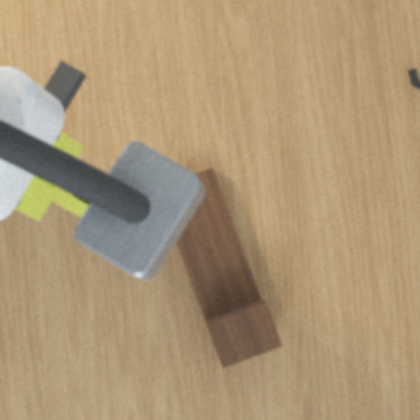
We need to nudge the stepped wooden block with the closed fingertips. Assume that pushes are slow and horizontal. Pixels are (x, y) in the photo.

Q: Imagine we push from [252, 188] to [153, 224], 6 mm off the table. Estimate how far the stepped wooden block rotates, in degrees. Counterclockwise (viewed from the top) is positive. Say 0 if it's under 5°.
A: 40

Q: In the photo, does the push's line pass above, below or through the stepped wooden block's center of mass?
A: Above it

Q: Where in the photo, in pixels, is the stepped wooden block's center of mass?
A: [225, 289]

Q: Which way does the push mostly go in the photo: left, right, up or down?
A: left
